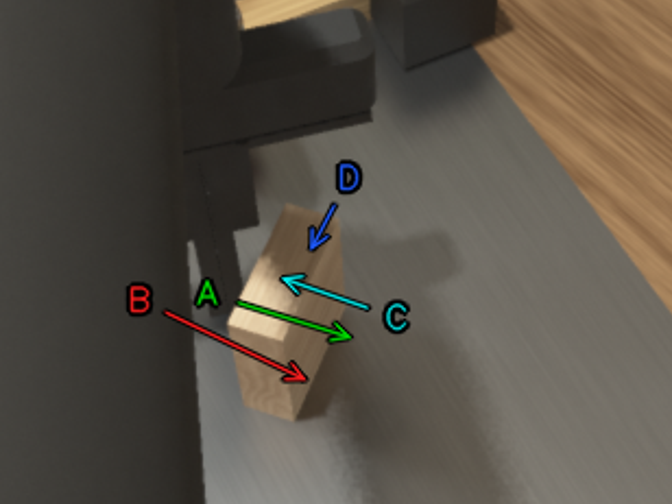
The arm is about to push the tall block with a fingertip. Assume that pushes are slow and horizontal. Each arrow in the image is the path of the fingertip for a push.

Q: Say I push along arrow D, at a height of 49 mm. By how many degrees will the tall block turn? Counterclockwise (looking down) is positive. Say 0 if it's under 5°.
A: 0

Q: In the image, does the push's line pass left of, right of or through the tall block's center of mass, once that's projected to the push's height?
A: Through it

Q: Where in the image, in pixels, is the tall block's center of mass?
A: (290, 314)

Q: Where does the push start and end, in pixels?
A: From (334, 205) to (311, 248)
